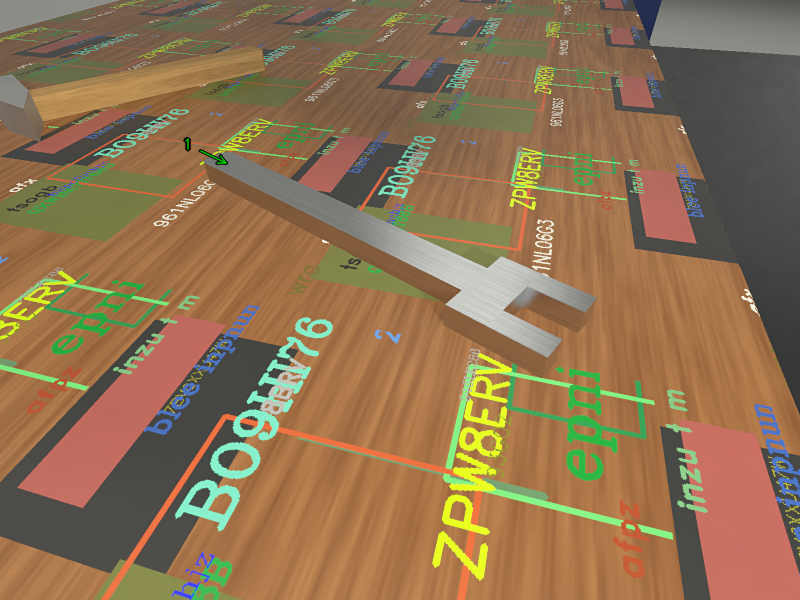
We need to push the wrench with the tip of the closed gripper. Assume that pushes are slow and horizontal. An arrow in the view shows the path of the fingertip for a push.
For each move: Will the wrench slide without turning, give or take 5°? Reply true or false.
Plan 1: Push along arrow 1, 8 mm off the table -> true
